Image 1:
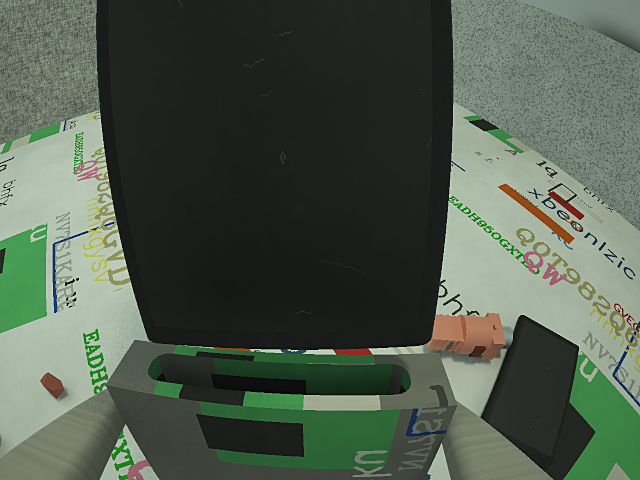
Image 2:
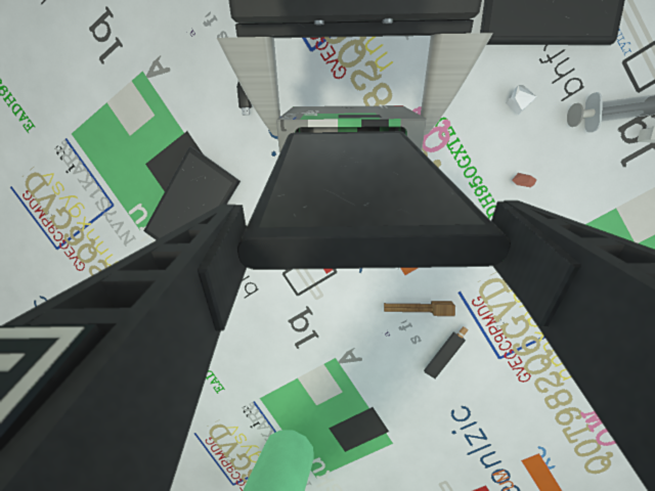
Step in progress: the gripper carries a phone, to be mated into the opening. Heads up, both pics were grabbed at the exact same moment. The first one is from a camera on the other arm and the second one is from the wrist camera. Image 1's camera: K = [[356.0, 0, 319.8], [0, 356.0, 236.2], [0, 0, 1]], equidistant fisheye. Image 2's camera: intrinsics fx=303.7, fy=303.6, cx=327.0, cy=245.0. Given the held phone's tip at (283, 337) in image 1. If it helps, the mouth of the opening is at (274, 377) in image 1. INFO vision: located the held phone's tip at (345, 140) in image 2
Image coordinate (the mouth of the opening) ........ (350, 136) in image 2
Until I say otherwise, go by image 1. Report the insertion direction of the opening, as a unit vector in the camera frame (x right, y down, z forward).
[-0.01, 0.92, 0.40]
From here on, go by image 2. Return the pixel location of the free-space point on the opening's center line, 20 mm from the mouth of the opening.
(351, 143)
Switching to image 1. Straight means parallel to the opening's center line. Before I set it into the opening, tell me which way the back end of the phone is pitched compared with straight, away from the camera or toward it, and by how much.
Away from the camera by 2.6°
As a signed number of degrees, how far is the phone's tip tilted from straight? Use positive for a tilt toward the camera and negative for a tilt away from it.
+2.6°
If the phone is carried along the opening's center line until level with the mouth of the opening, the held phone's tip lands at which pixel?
(286, 377)
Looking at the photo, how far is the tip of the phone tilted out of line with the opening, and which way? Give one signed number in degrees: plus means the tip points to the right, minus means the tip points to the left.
2.0°
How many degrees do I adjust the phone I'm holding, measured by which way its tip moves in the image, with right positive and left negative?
-2.0°
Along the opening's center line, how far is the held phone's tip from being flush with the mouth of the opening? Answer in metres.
0.0130 m
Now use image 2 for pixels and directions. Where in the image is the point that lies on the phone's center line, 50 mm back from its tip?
(353, 170)
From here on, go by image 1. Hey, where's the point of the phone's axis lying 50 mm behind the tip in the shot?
(264, 93)
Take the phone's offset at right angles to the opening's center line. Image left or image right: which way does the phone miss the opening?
Image right
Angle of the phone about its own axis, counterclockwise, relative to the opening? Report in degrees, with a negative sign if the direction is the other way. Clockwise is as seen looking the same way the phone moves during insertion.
0.0
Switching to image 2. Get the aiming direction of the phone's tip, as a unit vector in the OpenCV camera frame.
[-0.01, -0.53, 0.85]
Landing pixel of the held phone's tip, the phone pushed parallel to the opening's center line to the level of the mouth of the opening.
(345, 136)
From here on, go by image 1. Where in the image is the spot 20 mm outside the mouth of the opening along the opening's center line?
(268, 310)
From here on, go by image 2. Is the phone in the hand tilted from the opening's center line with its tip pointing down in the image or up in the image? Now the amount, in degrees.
Up, 2.2°
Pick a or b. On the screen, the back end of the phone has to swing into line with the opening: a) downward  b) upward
b
